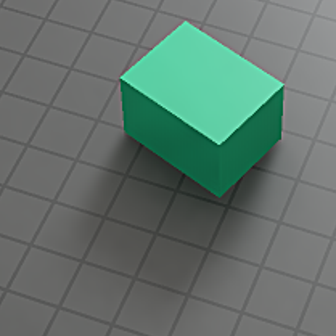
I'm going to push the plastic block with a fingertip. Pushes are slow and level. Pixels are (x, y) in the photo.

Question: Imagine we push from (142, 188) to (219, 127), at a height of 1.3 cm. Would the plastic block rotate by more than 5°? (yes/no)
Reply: yes

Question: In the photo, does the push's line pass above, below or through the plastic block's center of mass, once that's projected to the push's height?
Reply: Below it

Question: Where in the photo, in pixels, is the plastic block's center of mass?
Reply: (202, 108)
